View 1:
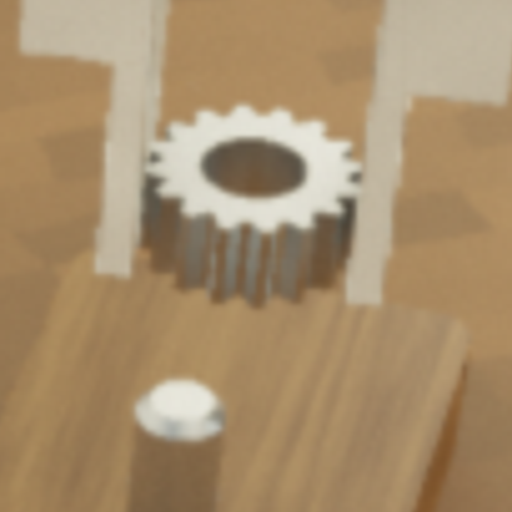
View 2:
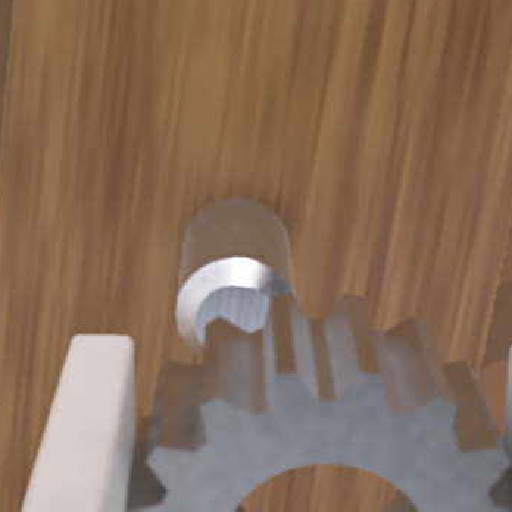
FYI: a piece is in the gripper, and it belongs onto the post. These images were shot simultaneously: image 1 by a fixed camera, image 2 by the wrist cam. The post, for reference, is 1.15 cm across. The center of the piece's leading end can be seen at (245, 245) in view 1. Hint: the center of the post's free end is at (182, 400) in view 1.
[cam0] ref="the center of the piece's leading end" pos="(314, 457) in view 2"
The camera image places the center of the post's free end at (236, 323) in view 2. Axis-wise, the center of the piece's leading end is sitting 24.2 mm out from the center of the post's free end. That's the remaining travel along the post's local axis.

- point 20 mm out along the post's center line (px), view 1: (195, 271)
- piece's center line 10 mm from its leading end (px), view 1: (253, 178)
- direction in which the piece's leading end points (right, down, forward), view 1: [0.03, 0.76, 0.65]
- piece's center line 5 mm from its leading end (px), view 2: (319, 497)
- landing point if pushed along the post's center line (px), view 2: (298, 314)
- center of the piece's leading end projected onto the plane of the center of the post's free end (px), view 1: (228, 401)
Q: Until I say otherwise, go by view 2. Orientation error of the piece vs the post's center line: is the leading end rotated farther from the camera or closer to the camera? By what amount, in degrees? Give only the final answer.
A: 0°
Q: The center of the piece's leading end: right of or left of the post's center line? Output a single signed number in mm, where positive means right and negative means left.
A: 5.7
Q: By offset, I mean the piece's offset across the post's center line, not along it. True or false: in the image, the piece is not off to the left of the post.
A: True
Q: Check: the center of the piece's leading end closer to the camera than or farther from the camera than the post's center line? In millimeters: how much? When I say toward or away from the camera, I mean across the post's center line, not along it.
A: closer, 0.6 mm
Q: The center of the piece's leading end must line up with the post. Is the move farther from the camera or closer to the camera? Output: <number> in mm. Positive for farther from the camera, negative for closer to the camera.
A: 0.6
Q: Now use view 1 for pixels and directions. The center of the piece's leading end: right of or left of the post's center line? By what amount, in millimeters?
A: right, 5.7 mm
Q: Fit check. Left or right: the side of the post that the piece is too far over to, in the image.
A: Right
